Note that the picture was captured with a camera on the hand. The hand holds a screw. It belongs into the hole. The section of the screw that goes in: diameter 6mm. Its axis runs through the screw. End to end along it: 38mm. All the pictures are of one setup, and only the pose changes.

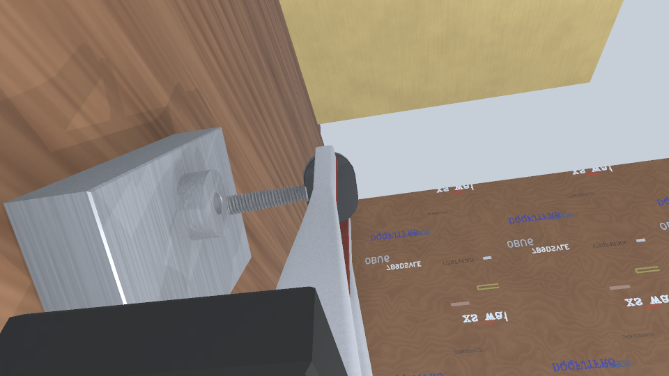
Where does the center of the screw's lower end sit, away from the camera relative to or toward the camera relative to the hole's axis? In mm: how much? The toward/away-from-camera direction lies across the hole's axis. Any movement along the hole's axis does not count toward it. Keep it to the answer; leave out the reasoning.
Away, 1.0 mm

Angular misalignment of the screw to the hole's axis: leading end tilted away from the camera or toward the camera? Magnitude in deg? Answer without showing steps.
Toward, 11°

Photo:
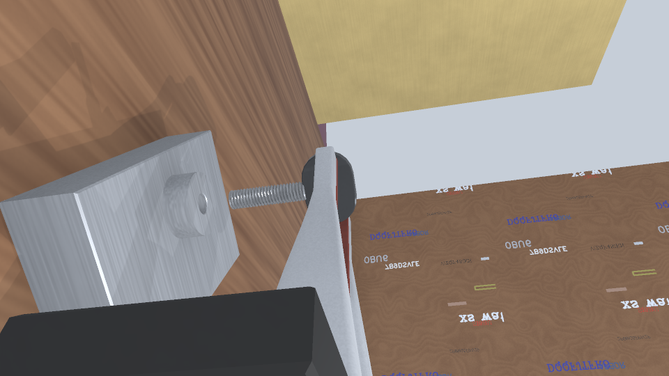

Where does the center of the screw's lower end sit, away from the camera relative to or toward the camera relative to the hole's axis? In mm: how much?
0.0 mm

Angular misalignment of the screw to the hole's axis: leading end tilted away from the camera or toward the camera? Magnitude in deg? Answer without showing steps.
0°

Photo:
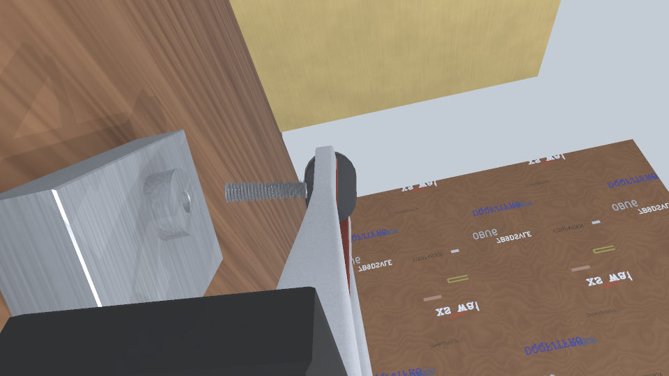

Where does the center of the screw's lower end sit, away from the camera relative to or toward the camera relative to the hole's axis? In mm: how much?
Away, 0.1 mm

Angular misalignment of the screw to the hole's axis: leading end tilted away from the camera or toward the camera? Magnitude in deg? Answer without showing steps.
Toward, 8°

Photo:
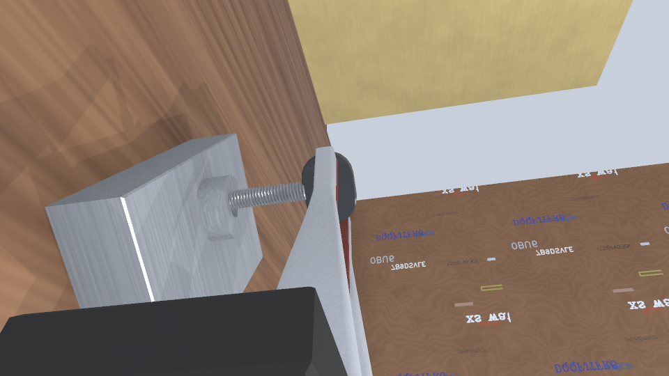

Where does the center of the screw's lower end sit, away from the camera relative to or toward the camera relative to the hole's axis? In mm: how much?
Toward, 2.1 mm

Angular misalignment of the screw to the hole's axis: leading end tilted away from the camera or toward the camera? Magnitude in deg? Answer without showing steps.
0°

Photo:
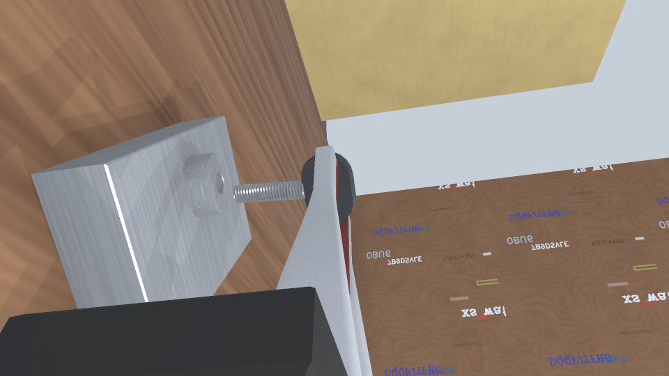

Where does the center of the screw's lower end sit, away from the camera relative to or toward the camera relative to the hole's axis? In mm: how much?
Away, 0.3 mm

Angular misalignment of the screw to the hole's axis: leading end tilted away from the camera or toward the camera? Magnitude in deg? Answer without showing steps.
Away, 9°

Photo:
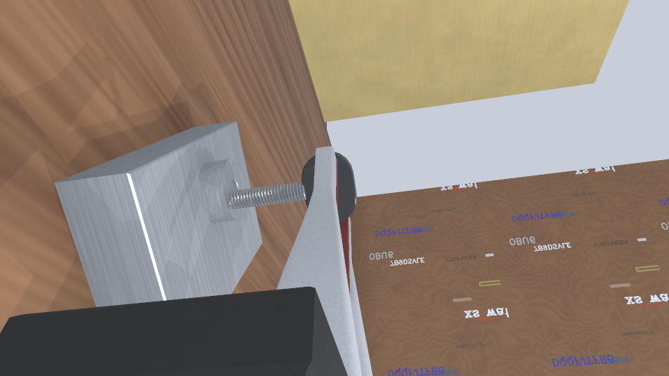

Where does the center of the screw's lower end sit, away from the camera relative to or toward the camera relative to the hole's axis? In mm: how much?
Toward, 6.9 mm

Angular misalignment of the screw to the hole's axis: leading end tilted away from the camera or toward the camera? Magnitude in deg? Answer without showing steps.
0°

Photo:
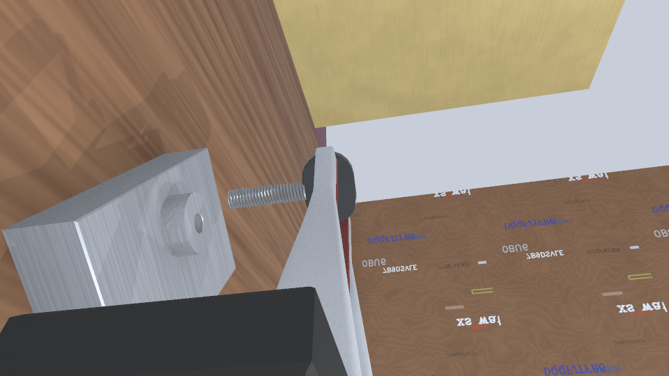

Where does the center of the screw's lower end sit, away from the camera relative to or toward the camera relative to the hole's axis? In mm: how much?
Toward, 5.6 mm

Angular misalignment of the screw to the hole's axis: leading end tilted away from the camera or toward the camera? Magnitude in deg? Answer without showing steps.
Toward, 3°

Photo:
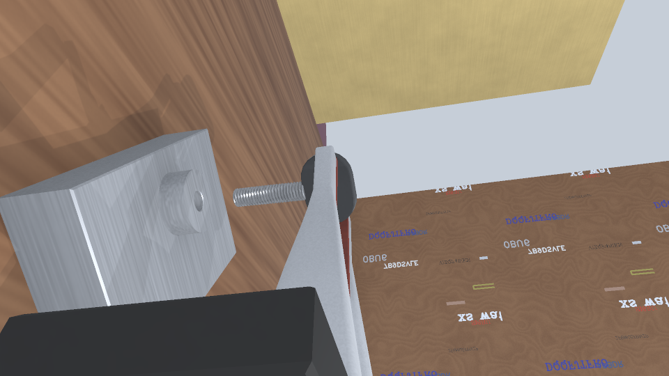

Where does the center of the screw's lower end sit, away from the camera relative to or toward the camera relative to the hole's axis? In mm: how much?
Away, 3.5 mm

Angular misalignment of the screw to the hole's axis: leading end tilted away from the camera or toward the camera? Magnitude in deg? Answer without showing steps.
Away, 8°
